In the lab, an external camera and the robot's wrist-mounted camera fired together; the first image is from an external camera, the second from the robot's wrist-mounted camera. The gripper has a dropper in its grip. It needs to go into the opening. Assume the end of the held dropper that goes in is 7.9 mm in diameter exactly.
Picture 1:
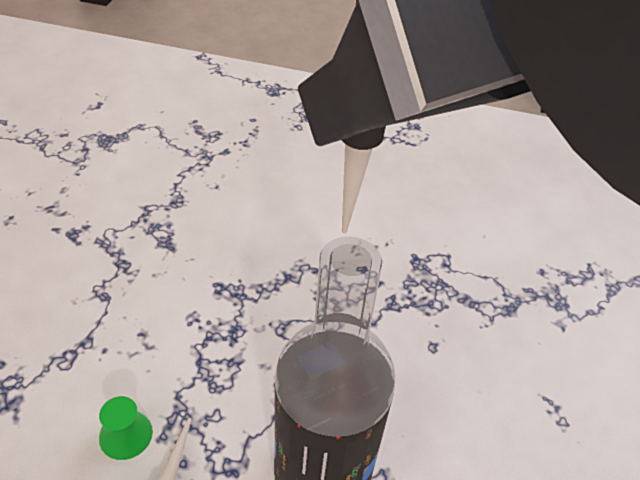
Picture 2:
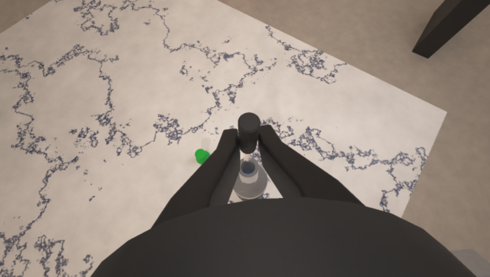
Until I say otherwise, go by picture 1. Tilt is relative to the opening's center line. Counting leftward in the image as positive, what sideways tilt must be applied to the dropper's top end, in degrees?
2°
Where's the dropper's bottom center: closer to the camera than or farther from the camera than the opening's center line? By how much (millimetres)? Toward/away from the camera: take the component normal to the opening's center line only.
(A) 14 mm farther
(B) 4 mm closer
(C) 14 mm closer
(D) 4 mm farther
D
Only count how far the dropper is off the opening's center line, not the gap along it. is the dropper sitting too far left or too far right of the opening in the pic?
too far left
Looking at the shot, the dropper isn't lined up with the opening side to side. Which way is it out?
Left
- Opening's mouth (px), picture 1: [350, 259]
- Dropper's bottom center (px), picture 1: [344, 231]
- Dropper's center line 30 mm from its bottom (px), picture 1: [357, 154]
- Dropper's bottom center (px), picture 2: [247, 159]
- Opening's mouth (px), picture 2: [248, 166]
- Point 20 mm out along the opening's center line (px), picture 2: [247, 161]
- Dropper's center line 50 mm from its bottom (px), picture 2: [248, 139]
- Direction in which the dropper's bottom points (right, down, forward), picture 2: [0.00, 0.36, 0.93]
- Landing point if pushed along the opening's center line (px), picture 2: [247, 161]
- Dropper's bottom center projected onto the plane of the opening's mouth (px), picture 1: [342, 248]
